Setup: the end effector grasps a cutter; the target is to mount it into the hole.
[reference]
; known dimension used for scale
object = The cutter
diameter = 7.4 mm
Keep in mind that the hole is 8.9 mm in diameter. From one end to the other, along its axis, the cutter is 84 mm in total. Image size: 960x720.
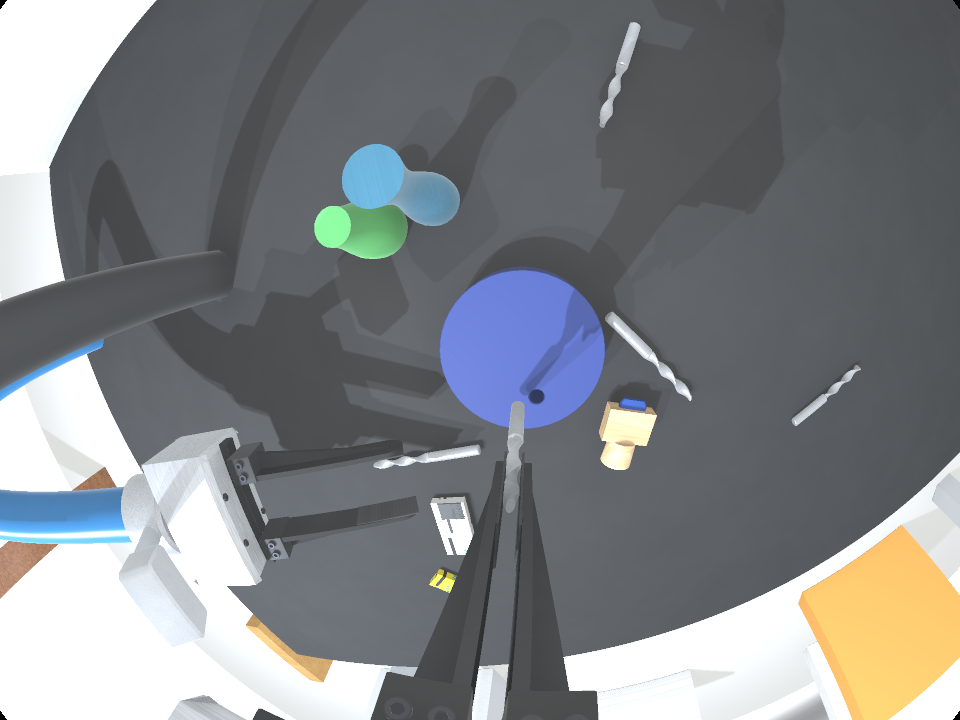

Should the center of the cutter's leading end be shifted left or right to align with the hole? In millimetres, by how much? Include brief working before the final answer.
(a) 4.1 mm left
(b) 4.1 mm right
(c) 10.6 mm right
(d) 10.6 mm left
Leading end at [518, 406], hole at [536, 396]
Gap along the axis ≈ 9.4 mm
Pushed straight in, it lands at [518, 399]
Its miss has a component of 18.4 px left
Scale that way ≈ 1.73 px/mm
Offset = 18.4 / 1.73 = 10.6 mm
=> c
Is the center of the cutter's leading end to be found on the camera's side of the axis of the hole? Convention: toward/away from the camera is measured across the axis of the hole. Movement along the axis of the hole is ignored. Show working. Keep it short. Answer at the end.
Leading end at [518, 406], hole at [536, 396]
Gap along the axis ≈ 9.4 mm
Pushed straight in, it lands at [518, 399]
Its miss has a component of 2.5 px away from the camera
Scale that way ≈ 1.58 px/mm
Offset = 2.5 / 1.58 = 1.6 mm
=> no
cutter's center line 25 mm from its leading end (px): [516, 427]
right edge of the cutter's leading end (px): [523, 406]
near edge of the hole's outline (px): [536, 389]
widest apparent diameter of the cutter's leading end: 11 px
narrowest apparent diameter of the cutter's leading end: 9 px
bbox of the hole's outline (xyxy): [529, 389, 544, 403]
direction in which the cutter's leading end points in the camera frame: [0.12, -0.31, 0.94]
